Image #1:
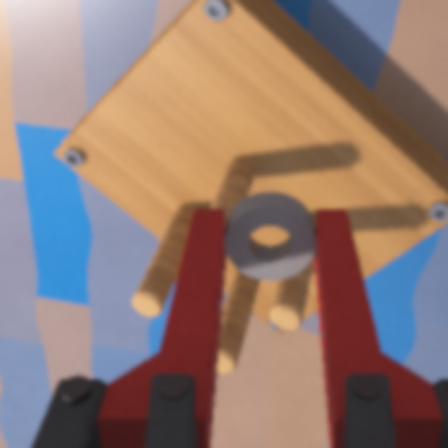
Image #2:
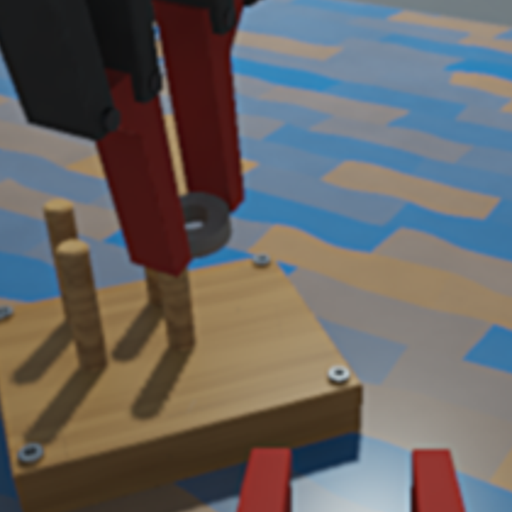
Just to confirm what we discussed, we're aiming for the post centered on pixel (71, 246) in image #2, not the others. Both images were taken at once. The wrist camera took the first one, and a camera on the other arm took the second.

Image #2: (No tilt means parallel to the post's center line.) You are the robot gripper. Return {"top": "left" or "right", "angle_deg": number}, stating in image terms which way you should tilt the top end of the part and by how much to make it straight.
{"top": "right", "angle_deg": 4.4}
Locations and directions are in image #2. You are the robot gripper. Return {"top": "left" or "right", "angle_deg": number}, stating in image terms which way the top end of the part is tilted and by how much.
{"top": "left", "angle_deg": 4.4}
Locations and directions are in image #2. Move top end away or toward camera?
away
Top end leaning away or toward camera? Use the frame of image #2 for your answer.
toward
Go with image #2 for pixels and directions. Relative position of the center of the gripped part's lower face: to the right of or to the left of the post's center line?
right
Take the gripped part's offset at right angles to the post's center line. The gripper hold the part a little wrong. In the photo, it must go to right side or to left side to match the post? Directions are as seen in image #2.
Left side
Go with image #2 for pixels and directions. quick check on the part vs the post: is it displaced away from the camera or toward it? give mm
toward the camera, 24.3 mm
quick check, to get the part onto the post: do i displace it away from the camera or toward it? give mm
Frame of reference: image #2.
away from the camera, 24.3 mm
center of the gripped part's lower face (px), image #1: (270, 228)
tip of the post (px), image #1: (286, 319)
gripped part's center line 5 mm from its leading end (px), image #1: (270, 241)
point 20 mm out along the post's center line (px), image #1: (272, 380)
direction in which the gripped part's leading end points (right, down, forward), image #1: [0.00, -0.44, 0.90]
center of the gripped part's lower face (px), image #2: (193, 234)
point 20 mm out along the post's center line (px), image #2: (59, 180)
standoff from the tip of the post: 12.4 mm
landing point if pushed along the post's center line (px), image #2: (198, 275)
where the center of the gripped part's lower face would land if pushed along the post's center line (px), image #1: (279, 195)
